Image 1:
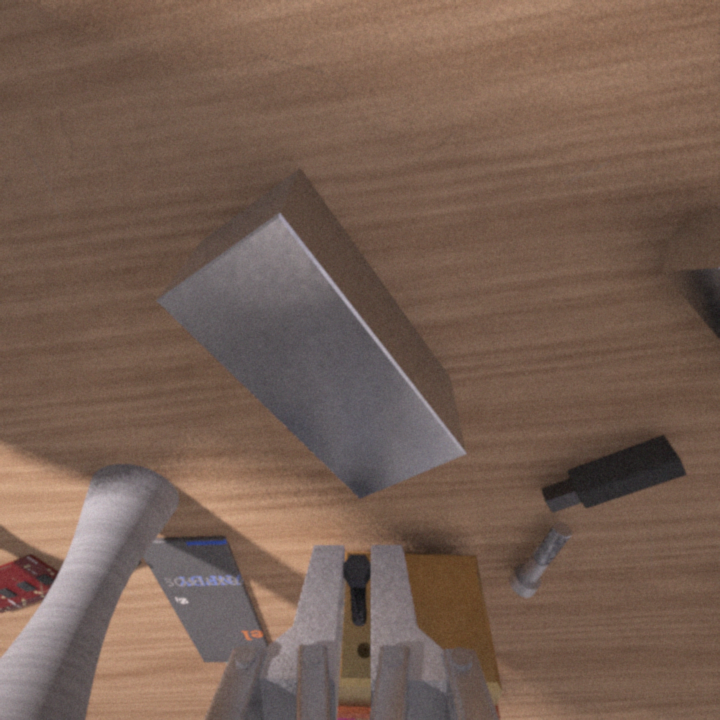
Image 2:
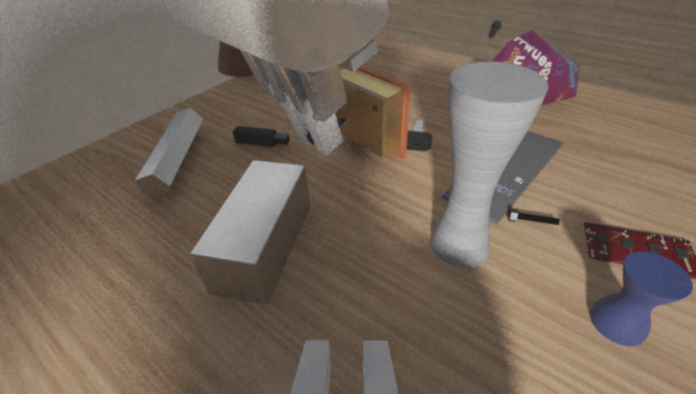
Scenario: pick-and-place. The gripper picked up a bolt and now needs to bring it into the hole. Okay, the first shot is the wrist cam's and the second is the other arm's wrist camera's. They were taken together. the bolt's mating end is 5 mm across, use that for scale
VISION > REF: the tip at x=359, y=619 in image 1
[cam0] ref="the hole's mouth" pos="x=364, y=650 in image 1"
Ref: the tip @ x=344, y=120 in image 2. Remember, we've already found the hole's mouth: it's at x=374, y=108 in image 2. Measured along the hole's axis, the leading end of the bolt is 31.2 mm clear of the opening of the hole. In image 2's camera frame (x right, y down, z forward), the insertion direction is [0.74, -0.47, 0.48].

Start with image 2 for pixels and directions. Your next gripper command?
Shift the bolt 2.1 mm toward the bottom of the picture and 4.7 mm to the far side. Then slide it straight in.
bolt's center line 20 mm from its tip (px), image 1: x=357, y=585
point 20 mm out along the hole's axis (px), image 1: x=366, y=622
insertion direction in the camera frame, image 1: [-0.02, 0.82, 0.58]
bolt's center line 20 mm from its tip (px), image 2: x=322, y=132
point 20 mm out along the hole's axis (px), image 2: x=354, y=118
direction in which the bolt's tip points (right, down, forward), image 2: [0.71, -0.49, 0.50]
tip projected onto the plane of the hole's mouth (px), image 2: x=377, y=103
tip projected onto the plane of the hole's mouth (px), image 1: x=357, y=663

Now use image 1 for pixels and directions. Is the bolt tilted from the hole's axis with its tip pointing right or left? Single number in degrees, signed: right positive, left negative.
2
